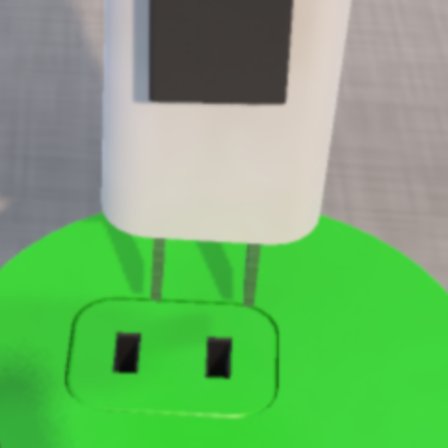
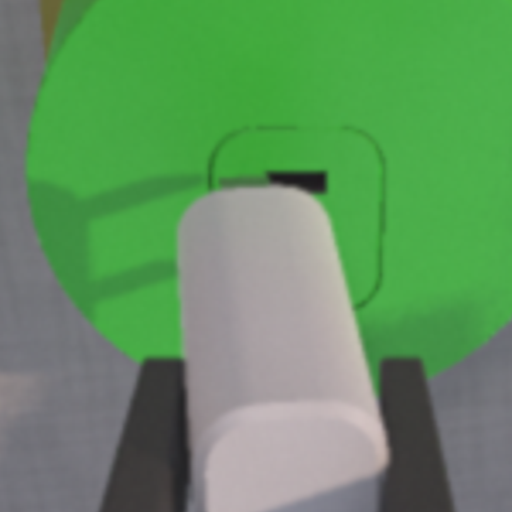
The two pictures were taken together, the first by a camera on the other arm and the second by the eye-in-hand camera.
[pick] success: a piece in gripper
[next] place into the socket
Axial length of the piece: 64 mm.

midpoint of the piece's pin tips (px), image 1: (202, 289)
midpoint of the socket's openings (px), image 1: (172, 355)
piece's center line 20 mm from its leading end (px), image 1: (211, 181)
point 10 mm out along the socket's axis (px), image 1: (174, 301)
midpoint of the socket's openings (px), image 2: (297, 224)
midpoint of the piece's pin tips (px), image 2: (244, 224)
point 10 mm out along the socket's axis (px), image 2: (299, 261)
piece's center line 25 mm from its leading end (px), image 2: (260, 322)
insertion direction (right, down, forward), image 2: [-0.04, -0.53, 0.85]
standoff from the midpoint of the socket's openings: 6.3 mm
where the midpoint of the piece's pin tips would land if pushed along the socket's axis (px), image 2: (244, 201)
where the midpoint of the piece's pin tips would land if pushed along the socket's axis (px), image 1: (201, 322)

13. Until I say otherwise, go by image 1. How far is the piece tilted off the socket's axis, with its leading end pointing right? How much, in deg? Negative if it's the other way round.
-1

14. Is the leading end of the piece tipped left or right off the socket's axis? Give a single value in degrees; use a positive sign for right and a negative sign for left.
-1

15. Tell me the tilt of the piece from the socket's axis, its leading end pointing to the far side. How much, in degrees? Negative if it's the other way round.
4

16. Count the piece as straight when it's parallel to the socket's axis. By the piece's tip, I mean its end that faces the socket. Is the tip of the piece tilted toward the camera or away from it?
away

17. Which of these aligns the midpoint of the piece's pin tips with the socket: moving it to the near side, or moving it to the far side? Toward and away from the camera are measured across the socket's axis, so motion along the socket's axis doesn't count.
near side

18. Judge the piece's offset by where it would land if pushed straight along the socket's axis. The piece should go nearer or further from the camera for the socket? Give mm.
Nearer, 6.9 mm.

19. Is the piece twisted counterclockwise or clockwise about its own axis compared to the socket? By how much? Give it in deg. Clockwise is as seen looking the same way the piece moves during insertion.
0°

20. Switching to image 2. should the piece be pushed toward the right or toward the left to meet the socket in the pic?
toward the right
